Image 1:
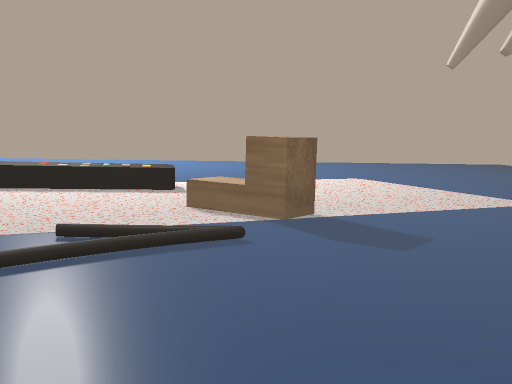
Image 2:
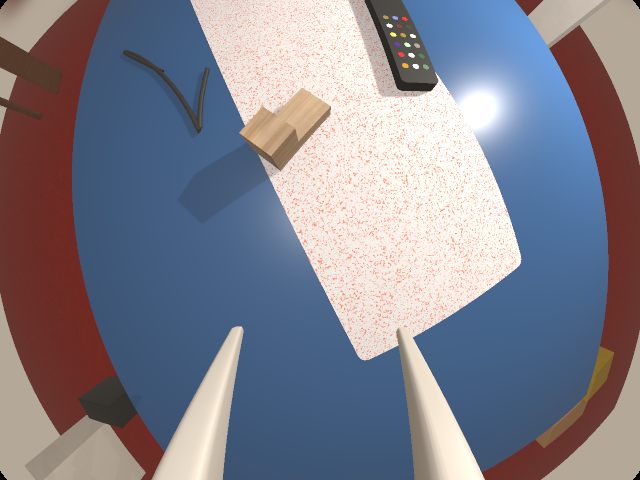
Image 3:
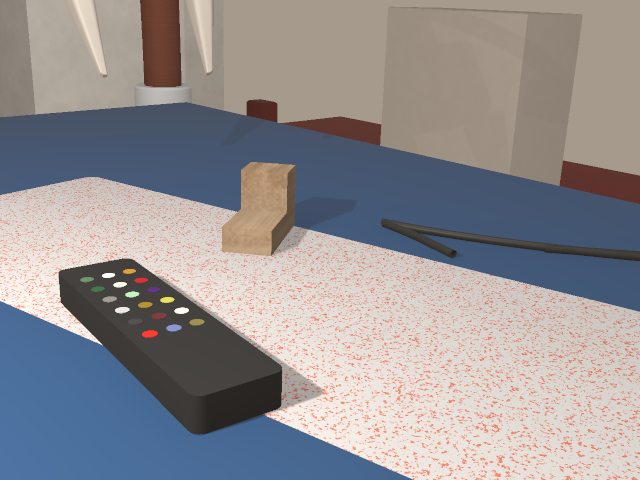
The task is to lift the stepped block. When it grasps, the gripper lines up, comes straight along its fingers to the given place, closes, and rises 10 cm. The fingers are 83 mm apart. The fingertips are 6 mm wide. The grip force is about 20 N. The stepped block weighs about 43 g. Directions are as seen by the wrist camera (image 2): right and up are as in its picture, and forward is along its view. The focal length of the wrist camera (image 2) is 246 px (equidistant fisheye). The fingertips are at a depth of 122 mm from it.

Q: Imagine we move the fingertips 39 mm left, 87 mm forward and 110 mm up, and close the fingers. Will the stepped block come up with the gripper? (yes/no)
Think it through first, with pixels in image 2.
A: Open fingertips: (231, 171) and (322, 169)
Their height above the table: 9 mm
Way in: clear.
The fingers overlap it by 2 mm from their tips.
They only catch its edge, so the first finger pushes it aside.
Answer: no

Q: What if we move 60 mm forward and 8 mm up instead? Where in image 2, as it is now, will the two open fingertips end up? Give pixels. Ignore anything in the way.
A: (265, 292) and (374, 293)

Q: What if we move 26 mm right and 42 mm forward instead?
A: (297, 309) and (413, 307)

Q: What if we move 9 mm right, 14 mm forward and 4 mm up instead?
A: (264, 315) and (404, 314)

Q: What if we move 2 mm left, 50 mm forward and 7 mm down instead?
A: (260, 314) and (373, 315)

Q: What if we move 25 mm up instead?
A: (240, 284) and (399, 285)

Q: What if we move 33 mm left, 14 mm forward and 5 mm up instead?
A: (200, 308) and (335, 315)
